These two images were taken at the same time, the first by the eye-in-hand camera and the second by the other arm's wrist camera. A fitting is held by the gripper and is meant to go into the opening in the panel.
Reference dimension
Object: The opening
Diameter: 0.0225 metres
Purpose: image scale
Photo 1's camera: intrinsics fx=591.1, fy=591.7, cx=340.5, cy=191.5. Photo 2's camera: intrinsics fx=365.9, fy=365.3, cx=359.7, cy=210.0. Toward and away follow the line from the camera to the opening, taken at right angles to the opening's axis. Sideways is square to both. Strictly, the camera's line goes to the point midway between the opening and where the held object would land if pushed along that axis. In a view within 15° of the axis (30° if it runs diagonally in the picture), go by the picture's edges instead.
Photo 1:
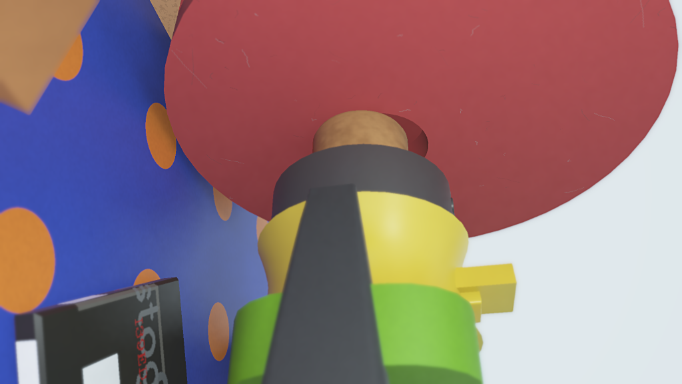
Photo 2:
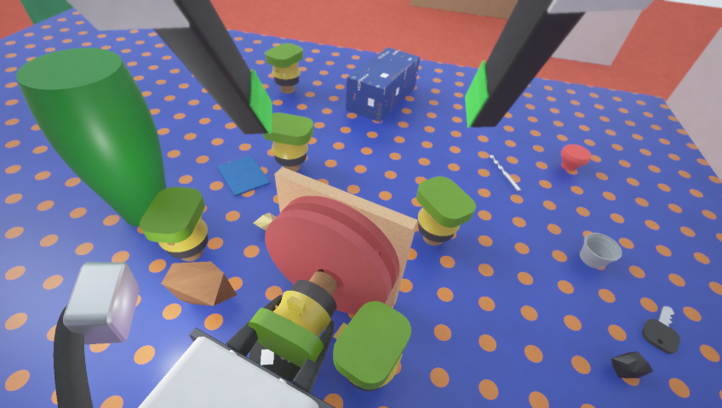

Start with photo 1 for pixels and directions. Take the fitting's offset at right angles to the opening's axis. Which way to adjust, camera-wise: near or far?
Far.
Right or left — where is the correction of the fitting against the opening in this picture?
Right
